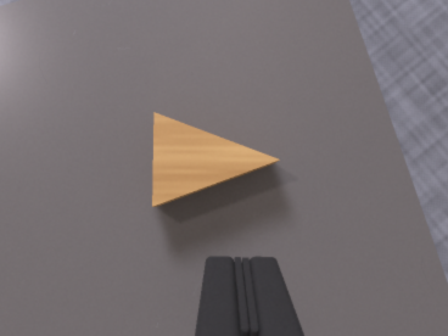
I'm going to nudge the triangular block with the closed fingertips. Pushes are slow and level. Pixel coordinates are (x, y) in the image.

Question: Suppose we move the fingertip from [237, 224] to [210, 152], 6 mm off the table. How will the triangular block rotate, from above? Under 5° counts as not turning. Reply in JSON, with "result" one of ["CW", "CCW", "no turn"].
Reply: {"result": "CCW"}
